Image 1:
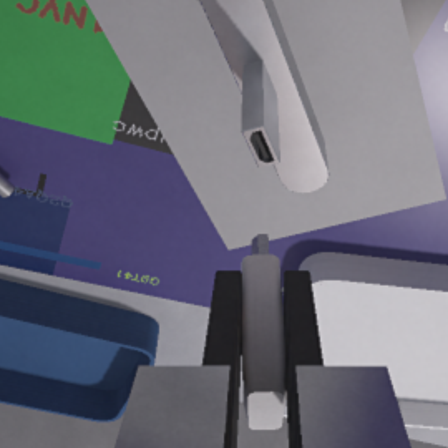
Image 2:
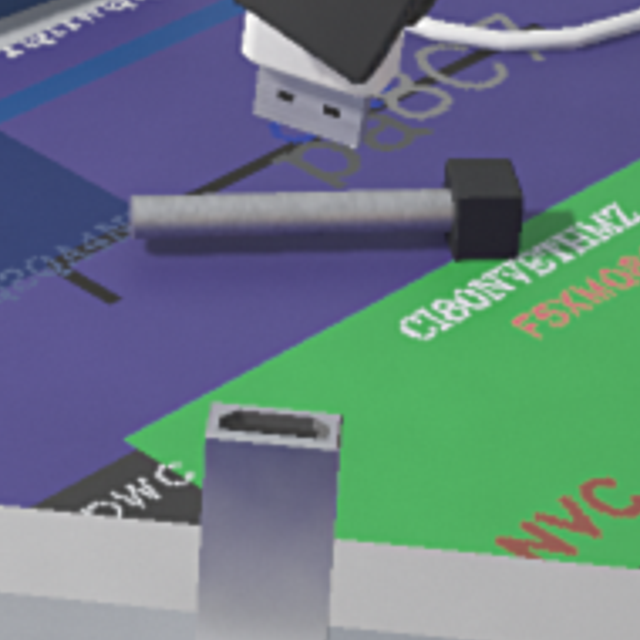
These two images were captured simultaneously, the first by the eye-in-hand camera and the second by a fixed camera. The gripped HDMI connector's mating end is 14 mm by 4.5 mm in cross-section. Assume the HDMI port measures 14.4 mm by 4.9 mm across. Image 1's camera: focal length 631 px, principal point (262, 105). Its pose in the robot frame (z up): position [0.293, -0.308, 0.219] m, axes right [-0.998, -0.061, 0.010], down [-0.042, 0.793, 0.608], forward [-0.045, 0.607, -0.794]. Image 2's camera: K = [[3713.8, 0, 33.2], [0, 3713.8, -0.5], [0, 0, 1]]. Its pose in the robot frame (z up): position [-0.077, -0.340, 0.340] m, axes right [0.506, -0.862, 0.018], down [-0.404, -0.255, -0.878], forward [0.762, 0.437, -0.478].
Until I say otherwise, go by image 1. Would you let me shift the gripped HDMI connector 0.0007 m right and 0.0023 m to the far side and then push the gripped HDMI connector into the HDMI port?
No. Swing the gripped HDMI connector's back end 4.1° to the far side, pivoting on its tip. Roll it 18.8° counterclockwise, as seen from its back end. Then make that move, and slide it straight in.
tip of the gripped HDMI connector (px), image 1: (259, 252)
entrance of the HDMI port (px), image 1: (261, 147)
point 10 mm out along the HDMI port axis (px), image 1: (261, 168)
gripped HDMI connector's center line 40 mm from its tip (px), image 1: (264, 389)
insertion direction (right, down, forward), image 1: [-0.01, -0.61, 0.79]
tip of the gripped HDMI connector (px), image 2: (311, 124)
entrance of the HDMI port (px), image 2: (274, 424)
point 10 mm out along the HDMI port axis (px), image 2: (278, 359)
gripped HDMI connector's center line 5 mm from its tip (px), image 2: (316, 90)
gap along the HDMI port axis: 0.0453 m
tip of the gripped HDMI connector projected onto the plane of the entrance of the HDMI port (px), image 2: (293, 426)
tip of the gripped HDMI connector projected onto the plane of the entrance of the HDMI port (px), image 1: (258, 142)
